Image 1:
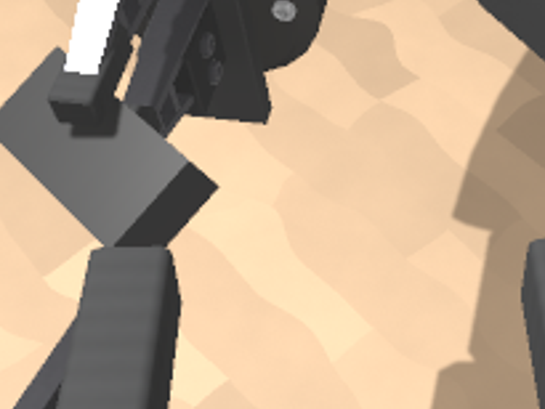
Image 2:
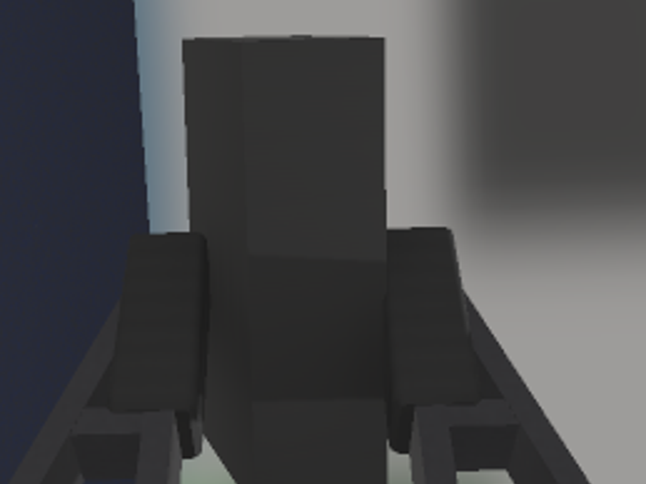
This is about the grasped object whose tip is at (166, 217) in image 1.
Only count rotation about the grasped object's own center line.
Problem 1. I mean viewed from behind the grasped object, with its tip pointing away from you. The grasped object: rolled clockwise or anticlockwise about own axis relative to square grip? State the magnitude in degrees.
19.2° clockwise
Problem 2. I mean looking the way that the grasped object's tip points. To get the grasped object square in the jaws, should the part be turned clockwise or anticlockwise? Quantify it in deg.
19.2° anticlockwise
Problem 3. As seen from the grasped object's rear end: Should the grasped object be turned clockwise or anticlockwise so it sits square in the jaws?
anticlockwise
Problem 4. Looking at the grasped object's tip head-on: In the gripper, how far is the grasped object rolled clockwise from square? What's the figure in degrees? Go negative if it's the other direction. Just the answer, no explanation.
-19.2
